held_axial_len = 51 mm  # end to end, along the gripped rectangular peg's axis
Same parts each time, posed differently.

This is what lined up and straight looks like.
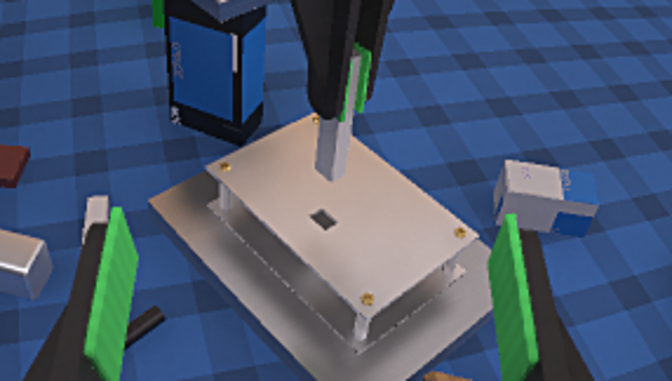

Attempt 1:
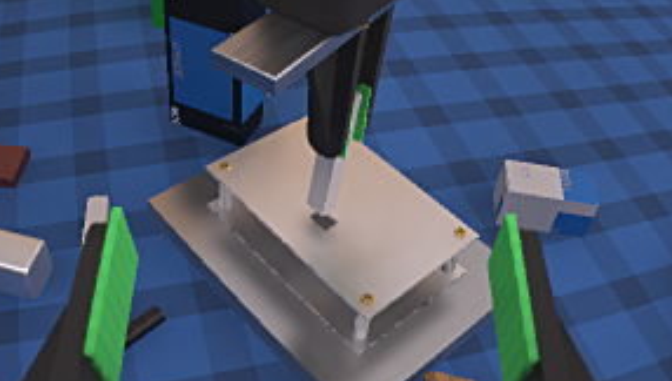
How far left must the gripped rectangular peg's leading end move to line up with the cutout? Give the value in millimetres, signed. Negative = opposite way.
-1.8
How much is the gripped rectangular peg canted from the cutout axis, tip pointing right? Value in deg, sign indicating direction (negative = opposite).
-4.4
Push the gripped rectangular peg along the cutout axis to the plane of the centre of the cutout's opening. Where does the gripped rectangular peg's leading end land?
x=319, y=216

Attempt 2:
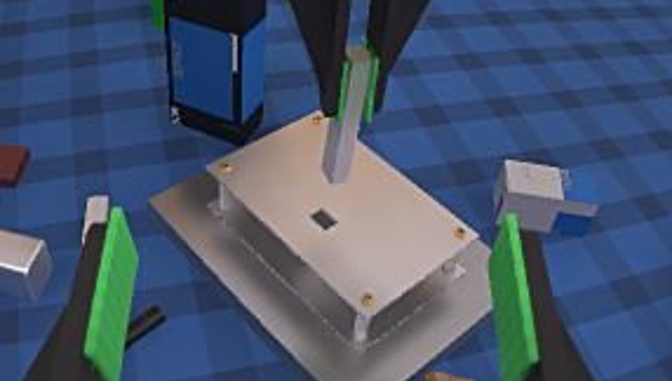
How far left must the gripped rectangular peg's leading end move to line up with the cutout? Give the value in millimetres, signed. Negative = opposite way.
1.8
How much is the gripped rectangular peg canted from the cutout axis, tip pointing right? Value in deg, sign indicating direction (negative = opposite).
-2.4
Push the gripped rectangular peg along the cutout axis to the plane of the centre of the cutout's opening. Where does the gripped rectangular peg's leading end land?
x=328, y=222

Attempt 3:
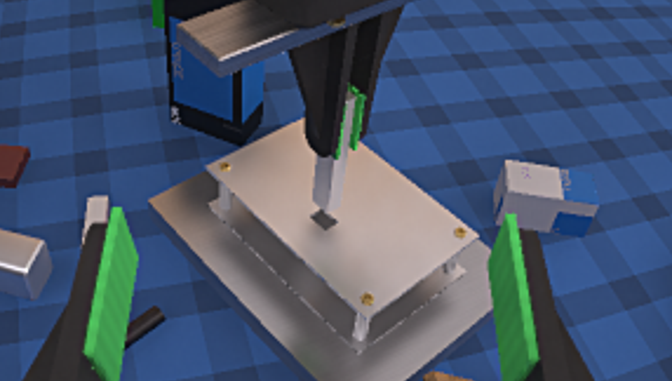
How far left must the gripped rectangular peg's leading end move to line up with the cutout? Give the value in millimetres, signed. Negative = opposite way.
0.1
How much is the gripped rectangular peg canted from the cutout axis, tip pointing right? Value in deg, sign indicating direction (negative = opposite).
0.0
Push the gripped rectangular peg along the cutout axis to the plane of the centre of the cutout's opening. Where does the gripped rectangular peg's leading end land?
x=324, y=215

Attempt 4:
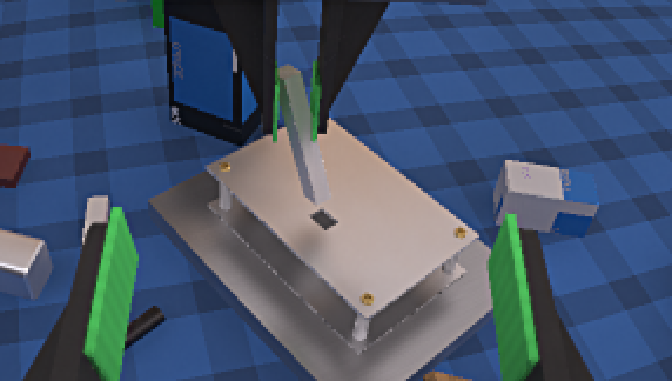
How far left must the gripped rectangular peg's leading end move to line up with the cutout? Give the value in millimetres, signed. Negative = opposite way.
-3.2
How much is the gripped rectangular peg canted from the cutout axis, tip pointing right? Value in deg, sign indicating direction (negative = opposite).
16.7
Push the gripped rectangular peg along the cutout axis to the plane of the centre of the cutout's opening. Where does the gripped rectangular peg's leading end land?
x=315, y=220

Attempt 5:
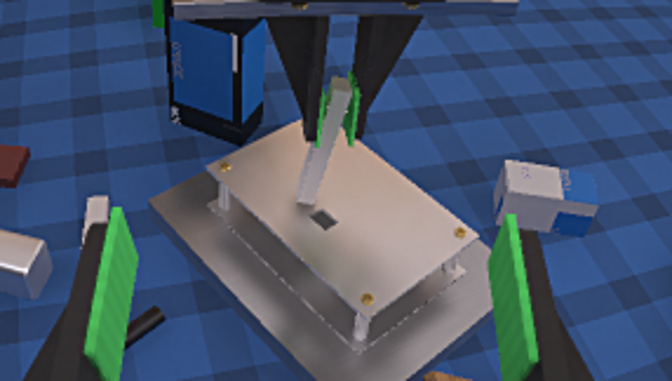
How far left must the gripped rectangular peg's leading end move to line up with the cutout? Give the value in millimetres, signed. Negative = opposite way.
-8.2
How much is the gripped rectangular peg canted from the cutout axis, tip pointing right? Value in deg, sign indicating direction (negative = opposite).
-10.5
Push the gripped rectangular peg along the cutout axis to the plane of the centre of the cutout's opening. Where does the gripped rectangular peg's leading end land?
x=304, y=200

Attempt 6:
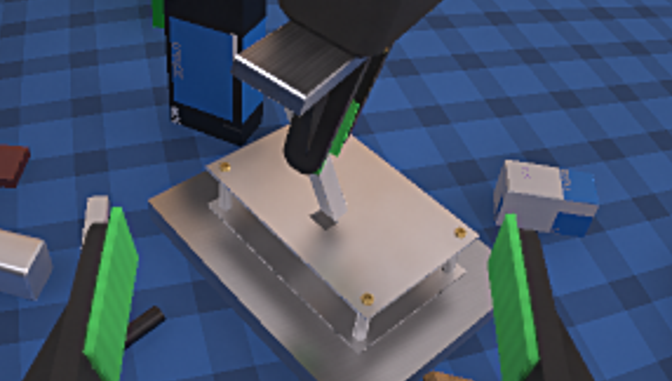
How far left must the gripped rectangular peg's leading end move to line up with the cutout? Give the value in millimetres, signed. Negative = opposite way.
3.4
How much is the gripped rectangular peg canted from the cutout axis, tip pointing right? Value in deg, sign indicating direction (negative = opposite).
18.7
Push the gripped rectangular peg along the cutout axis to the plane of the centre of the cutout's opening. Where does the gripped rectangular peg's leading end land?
x=332, y=221

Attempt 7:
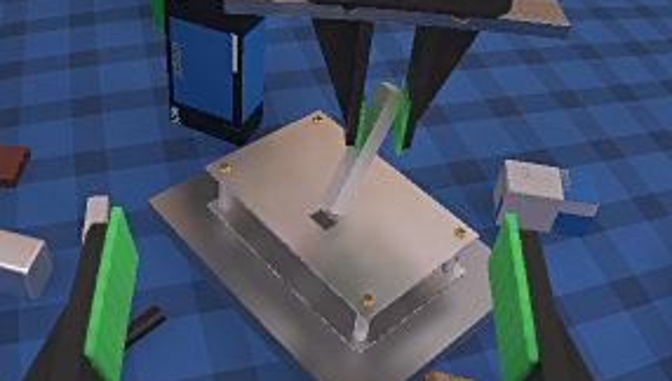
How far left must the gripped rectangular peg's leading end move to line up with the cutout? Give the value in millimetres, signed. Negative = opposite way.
2.6
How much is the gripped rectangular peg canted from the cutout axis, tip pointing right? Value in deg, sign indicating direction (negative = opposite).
-18.2
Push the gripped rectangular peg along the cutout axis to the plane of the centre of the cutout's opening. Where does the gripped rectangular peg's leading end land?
x=331, y=214
